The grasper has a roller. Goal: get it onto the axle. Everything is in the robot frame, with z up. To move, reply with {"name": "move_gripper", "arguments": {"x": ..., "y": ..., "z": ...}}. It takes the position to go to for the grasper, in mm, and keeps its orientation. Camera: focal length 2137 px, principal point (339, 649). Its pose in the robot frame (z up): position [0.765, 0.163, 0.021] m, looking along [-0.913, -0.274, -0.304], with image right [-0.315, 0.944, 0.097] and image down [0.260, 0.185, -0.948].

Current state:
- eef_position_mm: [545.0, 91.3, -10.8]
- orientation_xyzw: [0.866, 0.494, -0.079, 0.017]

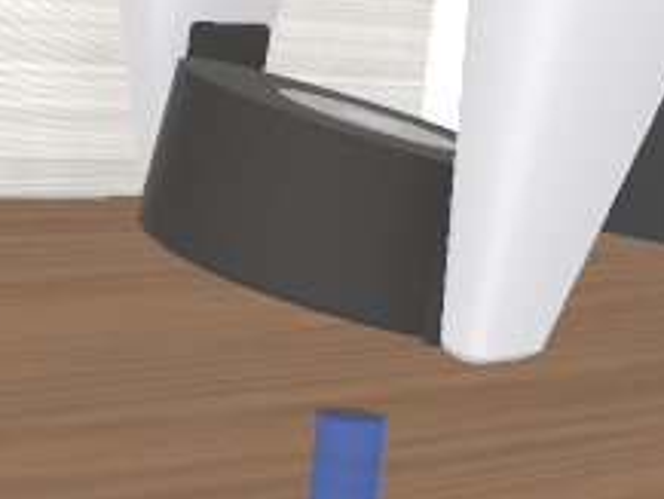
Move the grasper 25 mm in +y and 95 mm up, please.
{"name": "move_gripper", "arguments": {"x": 545.0, "y": 116.3, "z": 84.2}}
